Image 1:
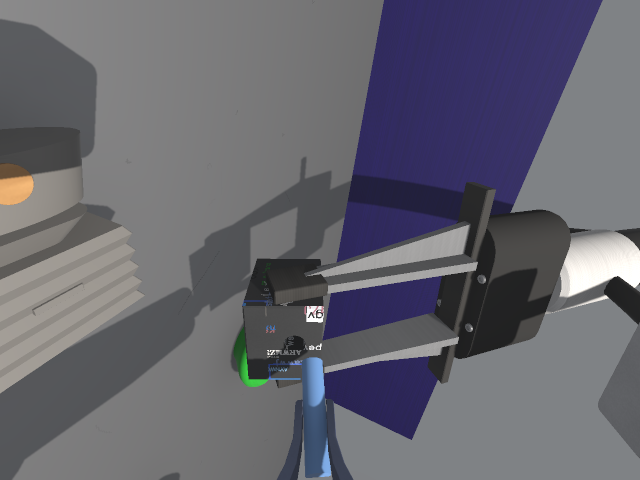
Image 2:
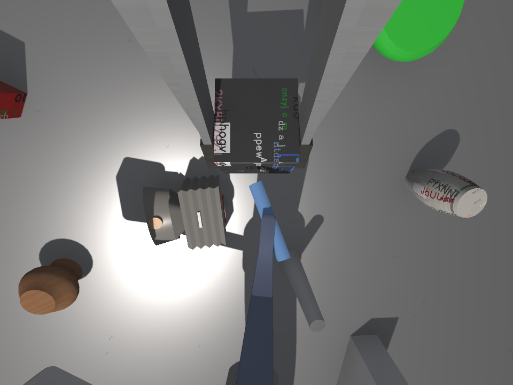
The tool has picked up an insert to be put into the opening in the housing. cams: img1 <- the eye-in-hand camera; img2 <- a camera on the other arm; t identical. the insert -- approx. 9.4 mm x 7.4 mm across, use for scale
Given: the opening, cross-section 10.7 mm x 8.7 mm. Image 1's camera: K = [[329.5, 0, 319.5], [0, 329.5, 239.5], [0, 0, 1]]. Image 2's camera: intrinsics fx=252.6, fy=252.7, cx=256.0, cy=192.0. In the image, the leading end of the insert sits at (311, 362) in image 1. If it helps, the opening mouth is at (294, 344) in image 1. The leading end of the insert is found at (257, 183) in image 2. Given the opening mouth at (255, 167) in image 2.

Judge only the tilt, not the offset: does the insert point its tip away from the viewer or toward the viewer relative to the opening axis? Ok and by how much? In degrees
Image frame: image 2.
3° away
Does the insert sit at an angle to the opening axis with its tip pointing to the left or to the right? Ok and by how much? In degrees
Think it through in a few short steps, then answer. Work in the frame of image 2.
Tip at (257, 183)
30 mm back along its center line: (276, 235)
If it were straight, that would be at (257, 239)
The difference has a component of 19.7 px to the right
At about 1.88 px/mm, that's 19.7 / 1.88 = 10.5 mm
Its back end leans asin(10.5 / 30) = 20° that way, so its tip points to the left
Answer: 20° left
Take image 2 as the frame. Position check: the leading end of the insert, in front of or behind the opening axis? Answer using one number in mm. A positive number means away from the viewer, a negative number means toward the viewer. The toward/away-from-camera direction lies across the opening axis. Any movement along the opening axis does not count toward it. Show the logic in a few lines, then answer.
Image 2: tip at (257, 183), opening at (255, 167)
Image 1: tip at (311, 362), opening at (294, 344)
Let g be the gap along the axis, d the offset away from image 2's camera, and s the offset to the right in image 2
s ≈ 1.2 mm
In image 2 it looks 8.4 mm out along the axis: 0.99 g + 0.17 d = 8.4
In image 1 it looks 8.3 mm across the axis (right is positive): -1.0 d + 0.05 s = 8.3
Solving: g = 9.9 mm, d = -8.2 mm
Answer: -8.2
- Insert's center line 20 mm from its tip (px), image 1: (314, 409)
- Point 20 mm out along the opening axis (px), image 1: (292, 377)
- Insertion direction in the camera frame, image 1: [-0.03, -0.41, 0.91]
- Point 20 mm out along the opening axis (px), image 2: (254, 202)
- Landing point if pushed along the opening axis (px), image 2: (257, 165)
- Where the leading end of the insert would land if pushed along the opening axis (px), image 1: (311, 346)
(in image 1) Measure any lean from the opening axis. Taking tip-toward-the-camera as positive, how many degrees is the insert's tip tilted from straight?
20 degrees
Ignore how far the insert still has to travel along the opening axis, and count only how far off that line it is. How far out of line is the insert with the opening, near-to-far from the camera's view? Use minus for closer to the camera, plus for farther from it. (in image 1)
+1.0 mm
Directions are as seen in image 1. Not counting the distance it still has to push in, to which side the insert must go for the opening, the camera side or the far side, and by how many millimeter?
To the camera side, 1.0 mm.
